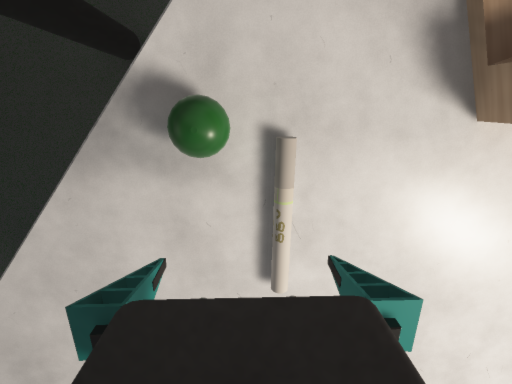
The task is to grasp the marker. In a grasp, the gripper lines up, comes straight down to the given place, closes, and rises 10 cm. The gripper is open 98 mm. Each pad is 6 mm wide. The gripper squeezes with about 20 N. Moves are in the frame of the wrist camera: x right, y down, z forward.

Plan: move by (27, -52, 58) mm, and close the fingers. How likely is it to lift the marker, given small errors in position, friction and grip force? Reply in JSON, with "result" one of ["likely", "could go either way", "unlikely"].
{"result": "likely"}

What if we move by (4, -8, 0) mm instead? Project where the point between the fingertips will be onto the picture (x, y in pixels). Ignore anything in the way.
(254, 248)
